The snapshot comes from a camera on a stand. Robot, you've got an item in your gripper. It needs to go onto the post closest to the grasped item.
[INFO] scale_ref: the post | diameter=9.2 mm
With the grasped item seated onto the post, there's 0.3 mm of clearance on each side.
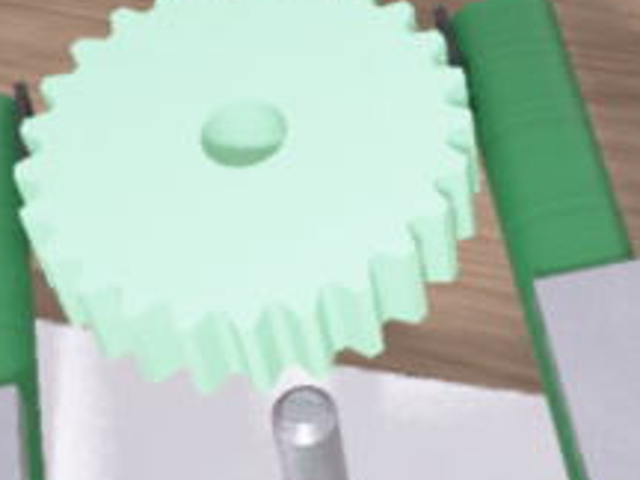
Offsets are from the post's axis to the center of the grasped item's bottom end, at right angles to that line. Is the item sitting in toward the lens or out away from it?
in
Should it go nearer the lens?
No
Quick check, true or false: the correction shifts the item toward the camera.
False
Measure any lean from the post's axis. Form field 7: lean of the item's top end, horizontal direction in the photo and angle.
Left, 2.3°
